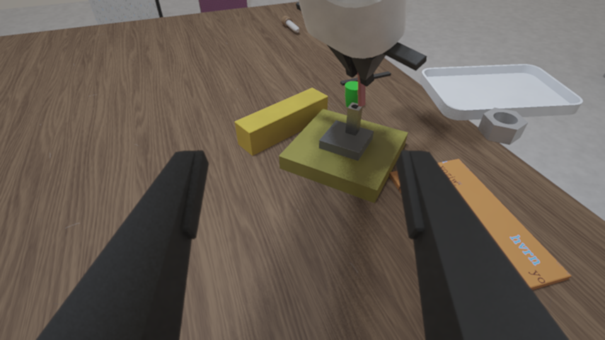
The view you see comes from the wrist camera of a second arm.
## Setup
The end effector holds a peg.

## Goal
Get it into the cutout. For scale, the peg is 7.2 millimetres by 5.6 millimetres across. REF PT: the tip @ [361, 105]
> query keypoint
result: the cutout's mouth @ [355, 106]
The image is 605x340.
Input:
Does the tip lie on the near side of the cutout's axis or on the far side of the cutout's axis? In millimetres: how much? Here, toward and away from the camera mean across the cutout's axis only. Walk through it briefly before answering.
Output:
Tip at [361, 105], cutout at [355, 106]
Gap along the axis ≈ 3.0 mm
Pushed straight in, it lands at [361, 108]
Its miss has a component of 1.0 px to the near side
Scale that way ≈ 0.55 px/mm
Offset = 1.0 / 0.55 = 1.8 mm
Final answer: 1.8 mm to the near side
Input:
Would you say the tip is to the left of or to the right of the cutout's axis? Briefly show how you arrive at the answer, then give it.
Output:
Tip at [361, 105], cutout at [355, 106]
Gap along the axis ≈ 3.0 mm
Pushed straight in, it lands at [361, 108]
Its miss has a component of 6.3 px right
Scale that way ≈ 1.07 px/mm
Offset = 6.3 / 1.07 = 5.9 mm
Final answer: Right
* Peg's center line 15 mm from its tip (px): [361, 89]
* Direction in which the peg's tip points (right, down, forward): [0.10, 0.86, 0.51]
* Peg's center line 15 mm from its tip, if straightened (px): [363, 90]
